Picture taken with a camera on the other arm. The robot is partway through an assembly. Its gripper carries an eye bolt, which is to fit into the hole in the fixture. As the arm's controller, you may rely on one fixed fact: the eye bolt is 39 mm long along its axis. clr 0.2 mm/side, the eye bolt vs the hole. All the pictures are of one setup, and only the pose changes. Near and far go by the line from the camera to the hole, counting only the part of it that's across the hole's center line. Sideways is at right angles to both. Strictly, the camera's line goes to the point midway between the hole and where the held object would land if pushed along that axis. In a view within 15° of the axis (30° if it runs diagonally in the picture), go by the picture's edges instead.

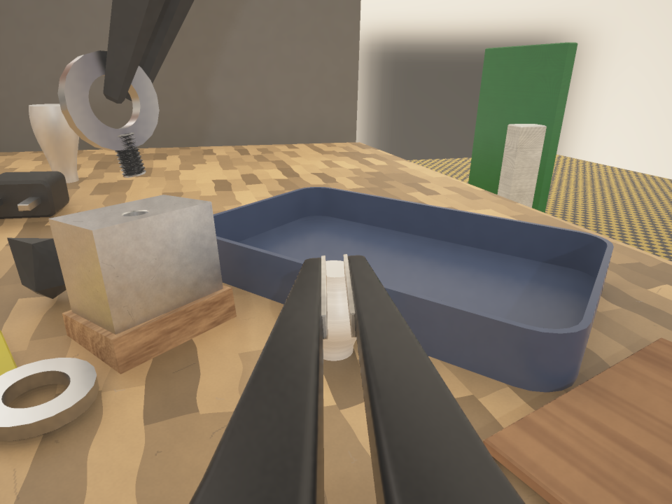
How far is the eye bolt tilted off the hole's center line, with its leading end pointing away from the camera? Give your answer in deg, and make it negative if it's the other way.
1
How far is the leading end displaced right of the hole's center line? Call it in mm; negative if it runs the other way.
2
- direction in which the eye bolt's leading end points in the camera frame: [0.15, 0.91, 0.38]

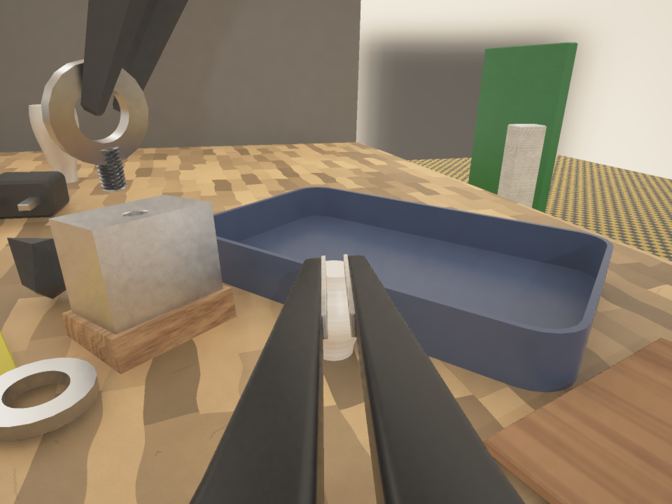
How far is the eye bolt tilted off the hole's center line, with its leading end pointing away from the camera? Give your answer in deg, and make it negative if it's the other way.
12
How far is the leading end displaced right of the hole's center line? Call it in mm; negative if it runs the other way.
-5
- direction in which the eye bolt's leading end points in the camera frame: [-0.04, 0.87, 0.49]

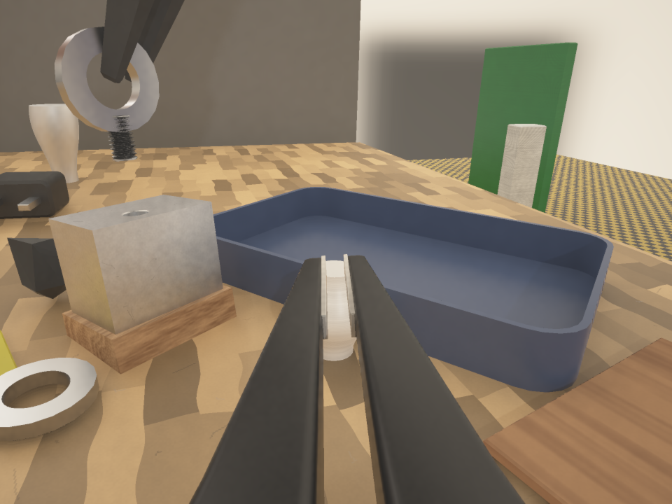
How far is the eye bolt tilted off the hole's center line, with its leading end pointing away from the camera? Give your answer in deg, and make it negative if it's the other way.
0
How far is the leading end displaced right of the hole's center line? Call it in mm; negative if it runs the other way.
0
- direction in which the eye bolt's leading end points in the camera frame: [0.05, 0.95, 0.32]

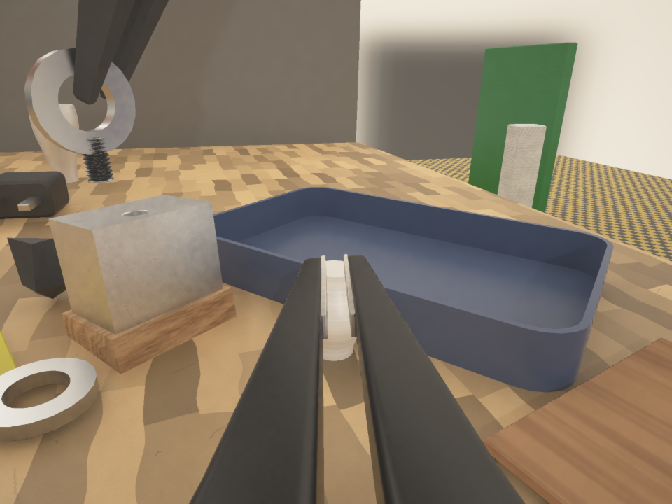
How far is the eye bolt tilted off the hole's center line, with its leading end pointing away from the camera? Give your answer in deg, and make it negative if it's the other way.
3
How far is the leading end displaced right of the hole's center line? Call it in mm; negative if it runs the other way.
-8
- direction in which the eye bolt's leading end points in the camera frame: [0.04, 0.93, 0.36]

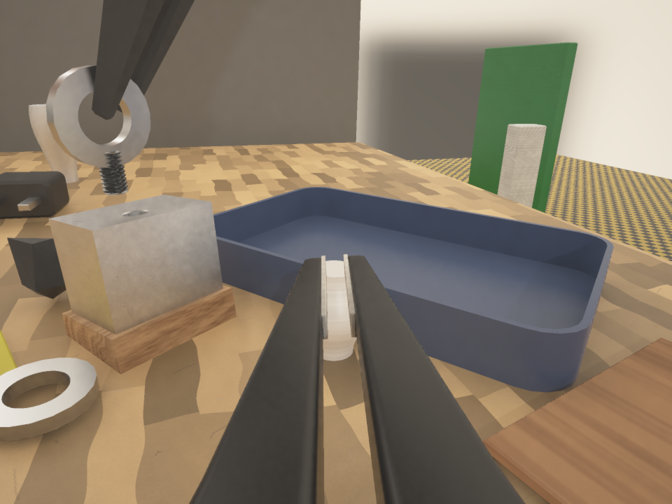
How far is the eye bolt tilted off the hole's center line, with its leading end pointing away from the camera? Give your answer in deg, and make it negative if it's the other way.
5
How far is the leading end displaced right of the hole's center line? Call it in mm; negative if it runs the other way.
-5
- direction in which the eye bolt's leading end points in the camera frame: [0.00, 0.92, 0.40]

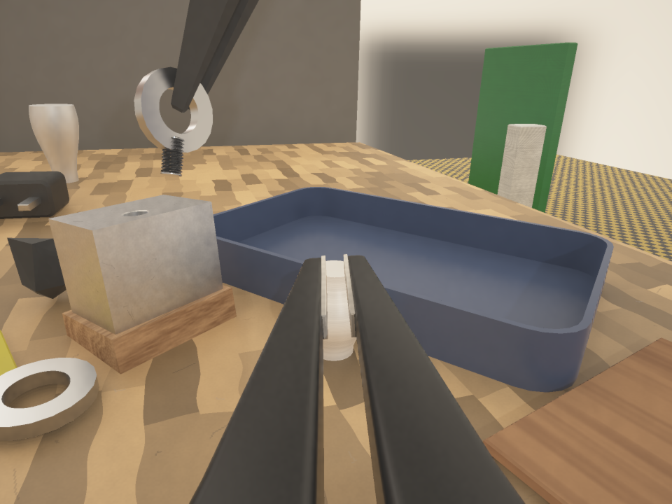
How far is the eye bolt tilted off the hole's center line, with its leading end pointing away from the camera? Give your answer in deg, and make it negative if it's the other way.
-14
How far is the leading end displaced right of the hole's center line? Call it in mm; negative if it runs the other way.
14
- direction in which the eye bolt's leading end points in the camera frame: [-0.07, 1.00, 0.01]

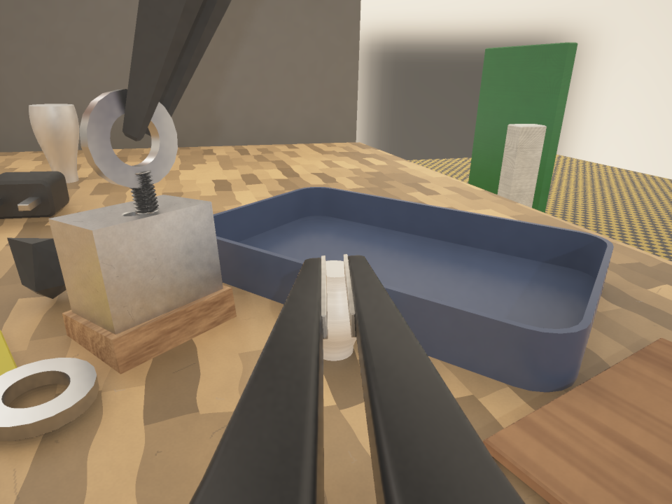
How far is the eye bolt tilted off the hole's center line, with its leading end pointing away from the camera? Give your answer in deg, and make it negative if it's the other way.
2
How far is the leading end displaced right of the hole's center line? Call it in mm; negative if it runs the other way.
4
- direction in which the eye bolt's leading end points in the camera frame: [0.07, 0.93, 0.35]

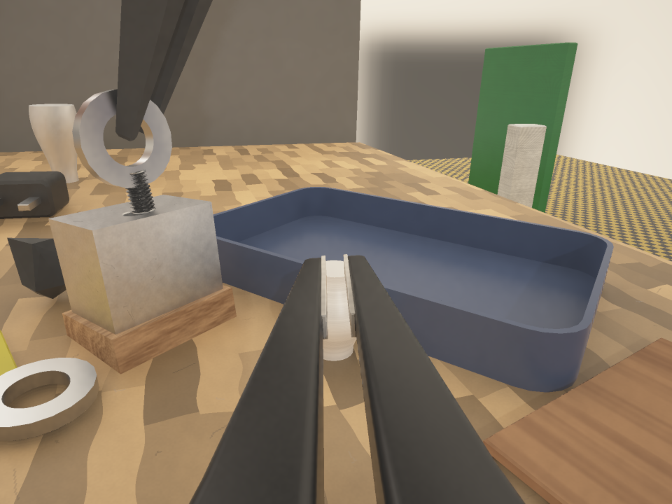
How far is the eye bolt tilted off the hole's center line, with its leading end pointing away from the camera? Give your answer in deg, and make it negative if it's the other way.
2
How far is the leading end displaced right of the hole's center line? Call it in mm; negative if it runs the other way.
3
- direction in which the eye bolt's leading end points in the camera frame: [0.10, 0.93, 0.37]
